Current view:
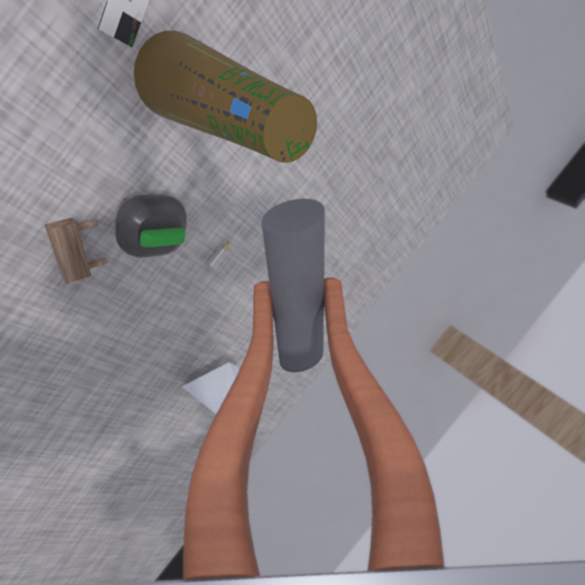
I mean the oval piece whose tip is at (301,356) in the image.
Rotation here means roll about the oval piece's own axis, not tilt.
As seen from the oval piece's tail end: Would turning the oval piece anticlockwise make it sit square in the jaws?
No

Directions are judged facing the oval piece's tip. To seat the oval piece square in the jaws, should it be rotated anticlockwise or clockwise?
Anticlockwise

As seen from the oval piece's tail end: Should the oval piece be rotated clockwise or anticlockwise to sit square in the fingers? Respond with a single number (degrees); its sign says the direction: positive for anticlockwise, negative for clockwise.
-26
